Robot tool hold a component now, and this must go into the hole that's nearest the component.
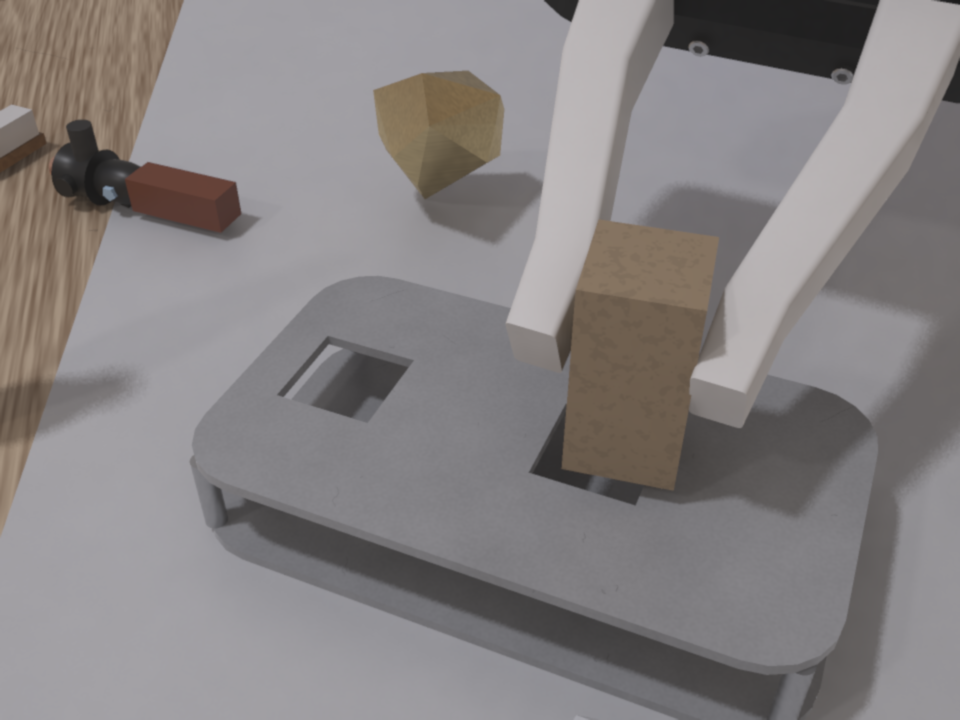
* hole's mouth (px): [598, 451]
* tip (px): [625, 440]
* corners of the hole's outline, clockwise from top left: [565, 403], [666, 431], [635, 505], [528, 472]
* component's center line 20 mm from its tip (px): [635, 366]
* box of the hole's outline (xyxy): [528, 403, 666, 505]
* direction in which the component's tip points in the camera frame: [0.00, 0.75, 0.66]
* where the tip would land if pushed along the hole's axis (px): [623, 456]
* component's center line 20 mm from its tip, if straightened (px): [635, 365]
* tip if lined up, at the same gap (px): [600, 435]
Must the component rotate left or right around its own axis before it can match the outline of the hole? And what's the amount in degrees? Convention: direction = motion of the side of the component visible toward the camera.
left, 8°
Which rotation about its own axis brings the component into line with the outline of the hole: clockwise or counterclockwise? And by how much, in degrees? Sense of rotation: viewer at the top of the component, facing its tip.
clockwise, 8°
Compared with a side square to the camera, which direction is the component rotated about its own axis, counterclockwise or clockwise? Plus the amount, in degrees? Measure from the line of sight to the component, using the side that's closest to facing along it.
clockwise, 3°
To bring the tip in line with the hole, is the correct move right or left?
left
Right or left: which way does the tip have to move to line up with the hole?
left
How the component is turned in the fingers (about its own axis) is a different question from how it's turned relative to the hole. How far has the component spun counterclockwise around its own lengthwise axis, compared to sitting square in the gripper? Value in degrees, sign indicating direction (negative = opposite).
+10
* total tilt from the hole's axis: 1°
